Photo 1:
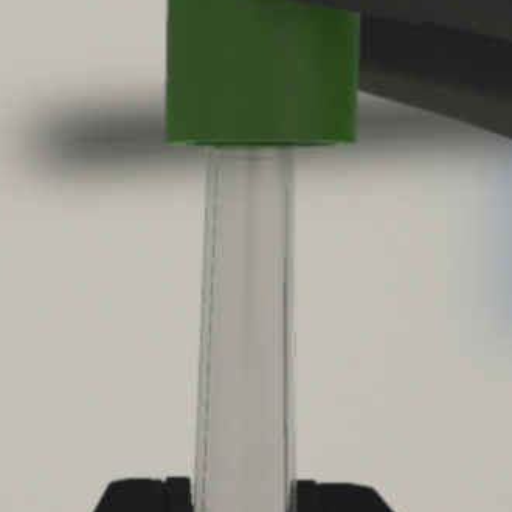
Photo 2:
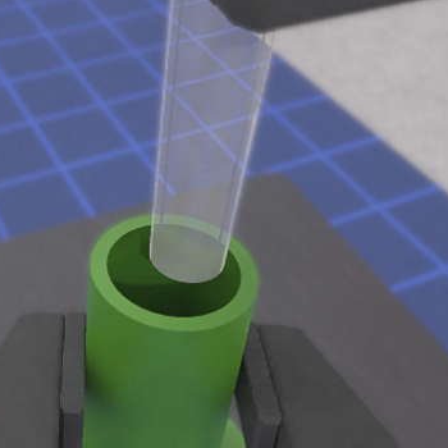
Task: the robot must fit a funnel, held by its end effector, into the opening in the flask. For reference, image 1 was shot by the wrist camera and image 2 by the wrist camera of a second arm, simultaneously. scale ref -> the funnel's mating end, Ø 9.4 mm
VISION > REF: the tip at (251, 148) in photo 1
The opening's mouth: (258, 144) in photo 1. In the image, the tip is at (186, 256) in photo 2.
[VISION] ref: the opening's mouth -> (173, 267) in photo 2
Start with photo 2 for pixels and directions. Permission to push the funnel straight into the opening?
Not yet. Shift the funnel 1 mm nearer to the camera. Then guide it straight in.
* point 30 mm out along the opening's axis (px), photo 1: (252, 477)
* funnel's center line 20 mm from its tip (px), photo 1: (246, 376)
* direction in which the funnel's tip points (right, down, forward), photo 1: [0.01, -1.00, -0.06]
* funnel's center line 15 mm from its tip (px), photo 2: (205, 131)
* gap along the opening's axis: 0 mm
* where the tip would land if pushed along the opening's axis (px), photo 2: (186, 259)
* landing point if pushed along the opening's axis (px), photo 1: (251, 143)

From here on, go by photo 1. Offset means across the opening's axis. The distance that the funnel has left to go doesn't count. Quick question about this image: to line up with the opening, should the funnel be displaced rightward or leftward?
It should be displaced rightward.

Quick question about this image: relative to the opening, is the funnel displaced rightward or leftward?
It's displaced leftward.
